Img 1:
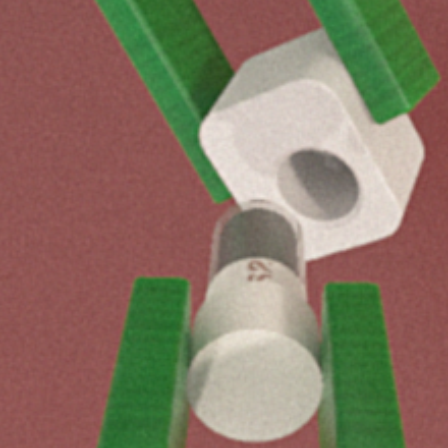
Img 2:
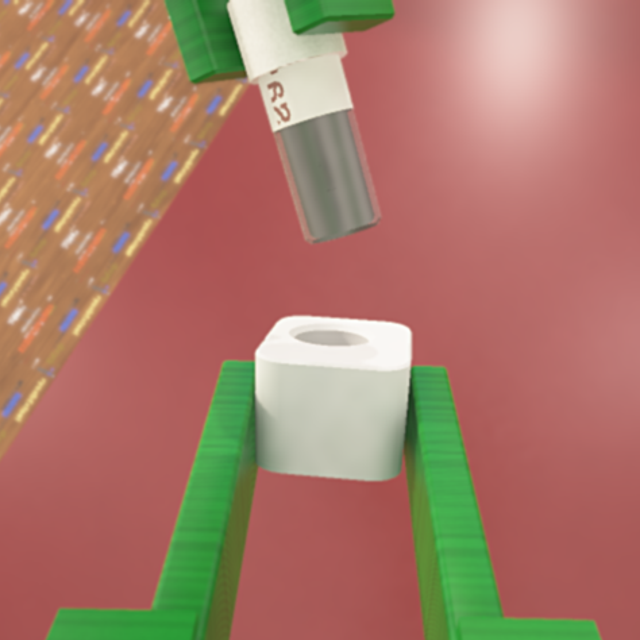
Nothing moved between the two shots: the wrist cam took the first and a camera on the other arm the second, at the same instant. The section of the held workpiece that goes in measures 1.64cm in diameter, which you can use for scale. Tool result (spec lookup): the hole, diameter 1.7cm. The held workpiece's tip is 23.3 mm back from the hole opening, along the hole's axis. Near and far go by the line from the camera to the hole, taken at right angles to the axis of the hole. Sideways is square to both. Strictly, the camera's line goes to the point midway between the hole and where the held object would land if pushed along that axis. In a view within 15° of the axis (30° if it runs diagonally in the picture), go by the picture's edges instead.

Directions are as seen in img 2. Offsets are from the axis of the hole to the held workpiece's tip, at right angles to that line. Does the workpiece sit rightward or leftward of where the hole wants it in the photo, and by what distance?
Rightward, 1.6 mm
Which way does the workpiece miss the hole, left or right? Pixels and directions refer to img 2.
right
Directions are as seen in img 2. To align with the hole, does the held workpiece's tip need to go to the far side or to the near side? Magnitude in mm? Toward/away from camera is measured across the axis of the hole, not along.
far side, 5.6 mm
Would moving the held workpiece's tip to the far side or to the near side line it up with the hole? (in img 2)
far side
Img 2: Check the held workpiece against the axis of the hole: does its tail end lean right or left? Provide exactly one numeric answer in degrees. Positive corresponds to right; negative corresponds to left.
-18.8
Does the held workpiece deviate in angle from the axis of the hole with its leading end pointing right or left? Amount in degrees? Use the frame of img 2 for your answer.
right, 18.8°
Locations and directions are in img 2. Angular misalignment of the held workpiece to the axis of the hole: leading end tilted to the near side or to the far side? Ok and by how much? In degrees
near side, 2.3°
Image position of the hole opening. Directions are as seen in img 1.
[316, 189]
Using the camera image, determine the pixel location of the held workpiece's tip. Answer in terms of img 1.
[258, 238]
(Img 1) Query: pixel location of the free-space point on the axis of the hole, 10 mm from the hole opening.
[302, 217]
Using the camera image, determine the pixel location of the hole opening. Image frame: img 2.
[331, 334]
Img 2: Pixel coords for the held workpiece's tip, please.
[344, 233]
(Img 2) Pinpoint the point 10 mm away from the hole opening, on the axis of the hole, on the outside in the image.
[334, 290]
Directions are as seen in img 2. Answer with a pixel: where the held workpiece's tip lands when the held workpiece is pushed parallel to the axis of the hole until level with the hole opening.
[339, 341]
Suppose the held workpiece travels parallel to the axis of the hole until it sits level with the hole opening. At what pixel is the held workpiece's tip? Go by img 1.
[293, 170]
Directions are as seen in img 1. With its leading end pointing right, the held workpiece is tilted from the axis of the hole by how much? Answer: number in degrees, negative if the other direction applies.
-12.0
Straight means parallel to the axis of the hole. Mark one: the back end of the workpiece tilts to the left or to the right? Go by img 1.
right
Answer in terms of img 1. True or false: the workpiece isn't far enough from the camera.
True
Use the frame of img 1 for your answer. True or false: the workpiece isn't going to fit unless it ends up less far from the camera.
False
